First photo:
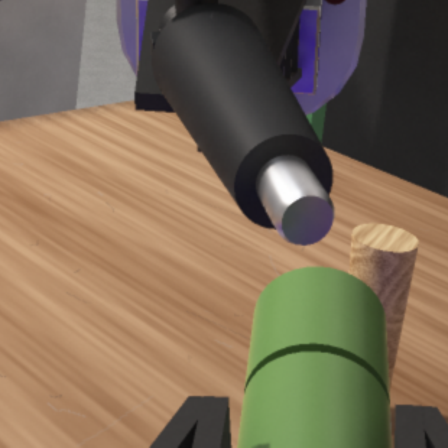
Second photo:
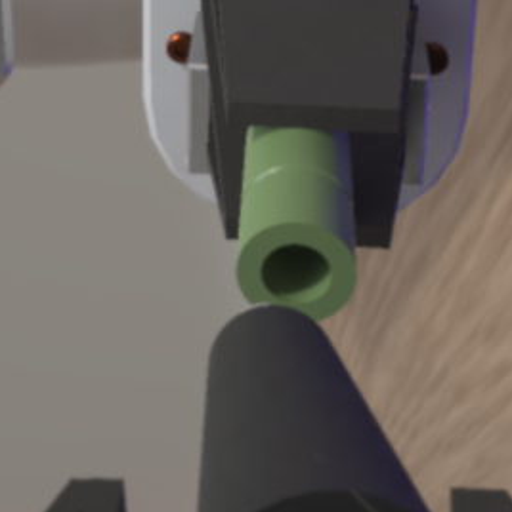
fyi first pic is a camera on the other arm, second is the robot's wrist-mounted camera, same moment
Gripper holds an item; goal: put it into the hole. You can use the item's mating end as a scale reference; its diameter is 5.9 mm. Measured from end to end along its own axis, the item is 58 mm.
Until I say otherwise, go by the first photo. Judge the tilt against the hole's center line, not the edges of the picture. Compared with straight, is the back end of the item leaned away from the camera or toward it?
Away from the camera

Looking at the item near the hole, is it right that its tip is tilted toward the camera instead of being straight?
Yes

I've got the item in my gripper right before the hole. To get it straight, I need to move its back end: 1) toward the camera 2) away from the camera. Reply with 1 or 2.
1

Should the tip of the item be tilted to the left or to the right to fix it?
The tip should be tilted to the left.

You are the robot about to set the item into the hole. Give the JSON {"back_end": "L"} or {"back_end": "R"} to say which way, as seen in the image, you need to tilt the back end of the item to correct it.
{"back_end": "R"}

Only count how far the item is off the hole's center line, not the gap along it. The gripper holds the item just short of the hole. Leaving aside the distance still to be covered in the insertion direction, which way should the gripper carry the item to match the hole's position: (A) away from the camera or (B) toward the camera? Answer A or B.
A

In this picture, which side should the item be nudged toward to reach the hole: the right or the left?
It should be nudged toward the right.

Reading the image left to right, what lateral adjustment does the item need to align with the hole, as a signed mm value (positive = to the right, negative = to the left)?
+1.5 mm
